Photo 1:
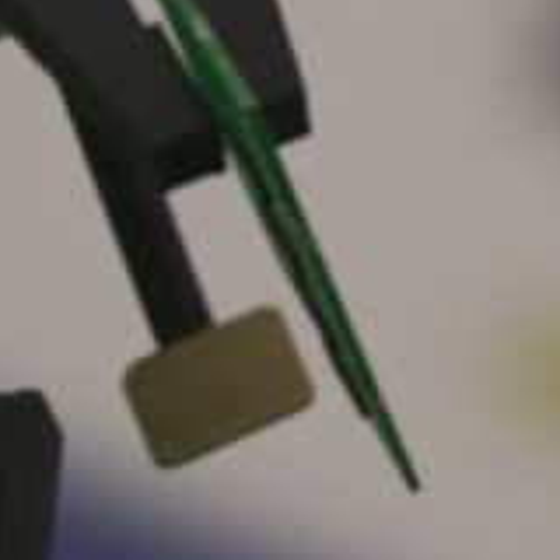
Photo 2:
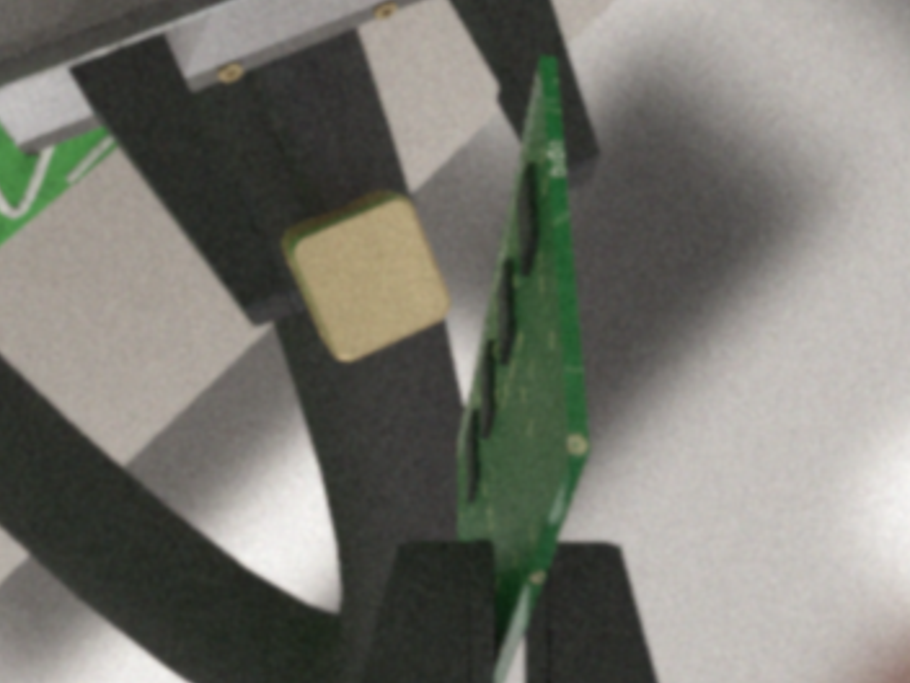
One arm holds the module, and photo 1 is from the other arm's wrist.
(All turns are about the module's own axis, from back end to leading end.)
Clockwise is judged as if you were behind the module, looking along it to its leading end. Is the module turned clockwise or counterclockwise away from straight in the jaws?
Clockwise
